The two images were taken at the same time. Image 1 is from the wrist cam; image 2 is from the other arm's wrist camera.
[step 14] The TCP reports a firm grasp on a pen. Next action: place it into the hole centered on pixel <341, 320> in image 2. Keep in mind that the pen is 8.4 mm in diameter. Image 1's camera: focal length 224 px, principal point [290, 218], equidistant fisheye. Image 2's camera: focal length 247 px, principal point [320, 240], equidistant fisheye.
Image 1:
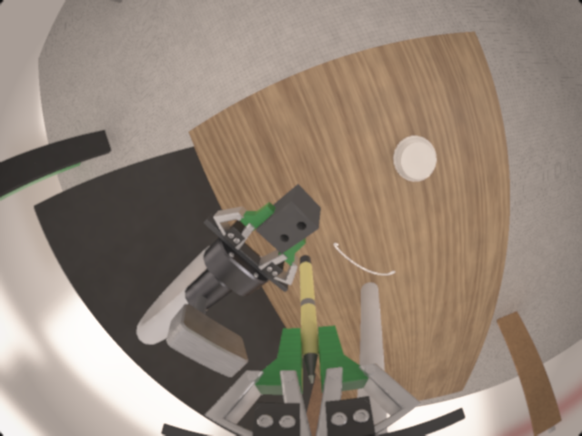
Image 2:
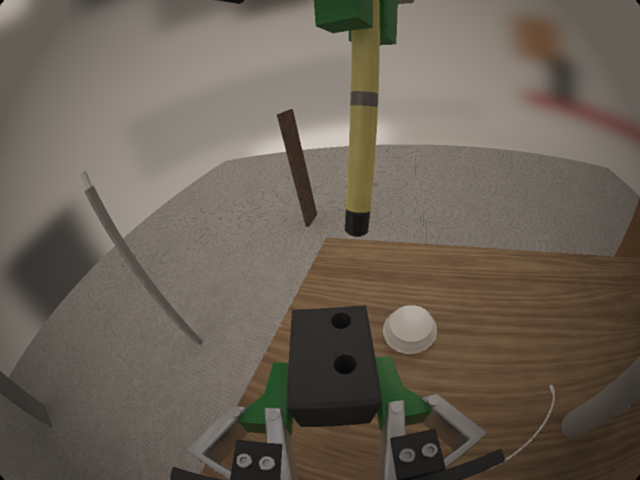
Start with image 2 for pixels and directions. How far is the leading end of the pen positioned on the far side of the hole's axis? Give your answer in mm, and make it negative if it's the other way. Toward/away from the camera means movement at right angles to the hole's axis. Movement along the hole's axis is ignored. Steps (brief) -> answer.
Image 2: leading end at [356, 232], hole at [341, 320]
Image 1: leading end at [305, 258], hole at [301, 225]
Let g be the gap along the axis, d the offset away from image 2's camera, and s the offset to the right in image 2
s ≈ 5.3 mm
In image 2 it looks 30.1 mm out along the axis: 0.57 g + 0.82 d - 0.03 s = 30.1
In image 1 it looks 22.8 mm out along the axis: 0.54 g - 0.62 d + 0.57 s = 22.8
Solving: g = 43.9 mm, d = 6.4 mm
=> 6.4
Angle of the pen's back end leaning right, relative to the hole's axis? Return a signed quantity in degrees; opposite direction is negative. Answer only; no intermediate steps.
3
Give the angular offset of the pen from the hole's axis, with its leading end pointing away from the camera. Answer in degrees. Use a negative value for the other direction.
-8
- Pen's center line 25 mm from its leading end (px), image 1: [306, 282]
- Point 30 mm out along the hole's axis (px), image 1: [296, 246]
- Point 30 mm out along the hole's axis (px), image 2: [340, 273]
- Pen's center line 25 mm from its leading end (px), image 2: [361, 161]
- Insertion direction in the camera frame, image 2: [0.06, 0.80, 0.59]
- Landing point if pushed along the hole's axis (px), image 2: [352, 309]
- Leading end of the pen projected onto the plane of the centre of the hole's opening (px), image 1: [310, 226]
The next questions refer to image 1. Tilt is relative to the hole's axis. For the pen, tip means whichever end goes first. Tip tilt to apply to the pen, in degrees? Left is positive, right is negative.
-8°
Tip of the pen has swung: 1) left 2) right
1
